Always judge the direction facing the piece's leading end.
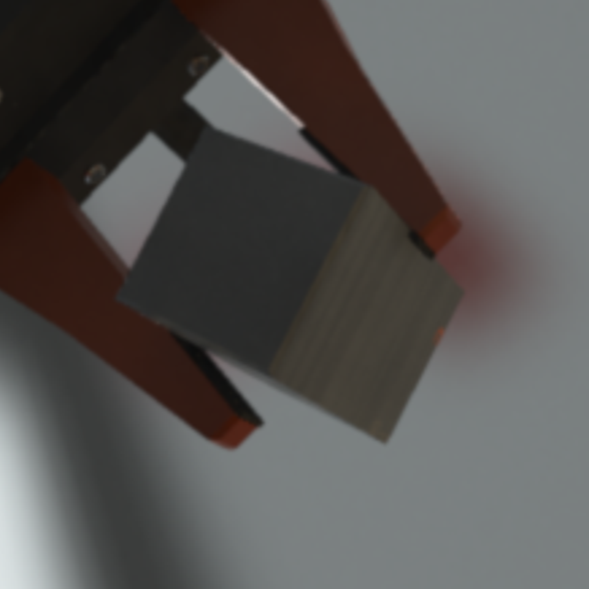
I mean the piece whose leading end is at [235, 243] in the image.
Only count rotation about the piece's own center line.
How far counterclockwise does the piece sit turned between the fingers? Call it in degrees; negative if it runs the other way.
20.2
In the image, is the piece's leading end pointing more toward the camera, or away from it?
toward
